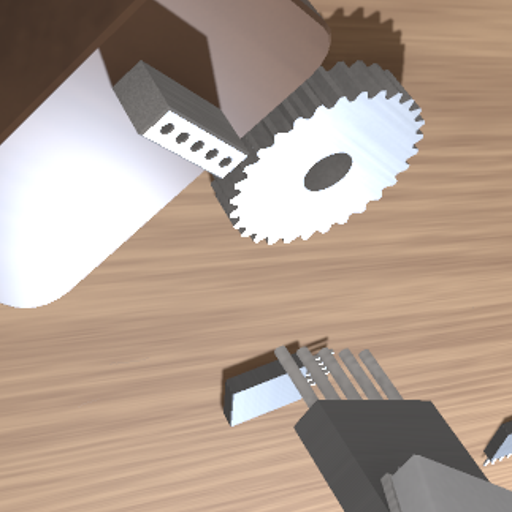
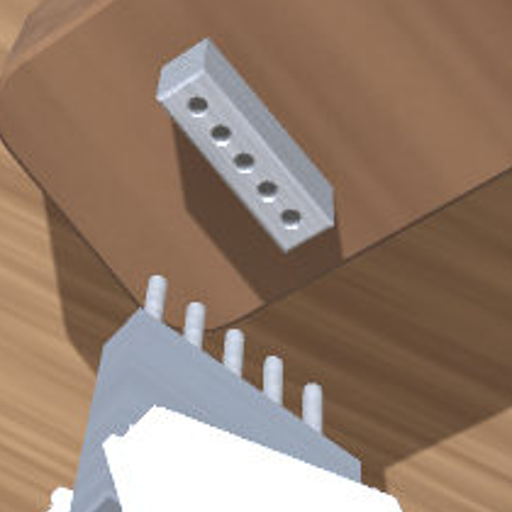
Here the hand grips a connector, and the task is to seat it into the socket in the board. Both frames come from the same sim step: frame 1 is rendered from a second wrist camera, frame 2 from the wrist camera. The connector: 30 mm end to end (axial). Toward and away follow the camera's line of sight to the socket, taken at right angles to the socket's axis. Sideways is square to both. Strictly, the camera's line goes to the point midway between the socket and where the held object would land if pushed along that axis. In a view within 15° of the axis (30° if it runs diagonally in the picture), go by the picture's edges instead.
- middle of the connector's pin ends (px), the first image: (323, 351)
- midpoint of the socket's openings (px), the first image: (197, 146)
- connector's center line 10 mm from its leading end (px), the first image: (370, 422)
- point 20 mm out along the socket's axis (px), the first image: (266, 258)
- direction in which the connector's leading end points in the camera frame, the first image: [-0.36, -0.66, 0.66]
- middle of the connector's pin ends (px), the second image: (235, 336)
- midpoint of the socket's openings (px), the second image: (244, 163)
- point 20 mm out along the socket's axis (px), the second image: (238, 255)
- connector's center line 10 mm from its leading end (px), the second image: (228, 412)
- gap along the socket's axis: 34.1 mm
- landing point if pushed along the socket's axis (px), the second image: (245, 164)
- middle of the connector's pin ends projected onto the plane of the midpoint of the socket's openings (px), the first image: (196, 145)

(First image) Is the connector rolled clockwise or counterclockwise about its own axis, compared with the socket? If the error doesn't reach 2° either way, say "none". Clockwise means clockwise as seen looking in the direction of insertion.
counterclockwise

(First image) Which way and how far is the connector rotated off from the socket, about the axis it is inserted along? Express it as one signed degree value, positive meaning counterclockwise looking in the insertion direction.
+16°

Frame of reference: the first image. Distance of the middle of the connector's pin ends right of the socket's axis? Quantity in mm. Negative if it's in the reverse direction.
0.0

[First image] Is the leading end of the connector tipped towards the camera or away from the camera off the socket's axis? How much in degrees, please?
away, 3°

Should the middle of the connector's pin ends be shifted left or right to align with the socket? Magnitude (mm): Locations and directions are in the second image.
left, 0.1 mm

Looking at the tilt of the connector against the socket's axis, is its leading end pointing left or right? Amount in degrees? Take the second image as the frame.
right, 1°

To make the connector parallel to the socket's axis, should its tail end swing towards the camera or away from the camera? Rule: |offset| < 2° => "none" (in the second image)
towards

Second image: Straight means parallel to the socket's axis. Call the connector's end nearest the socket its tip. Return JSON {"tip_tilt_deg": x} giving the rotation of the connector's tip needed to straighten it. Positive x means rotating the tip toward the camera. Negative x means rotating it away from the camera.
{"tip_tilt_deg": -4}
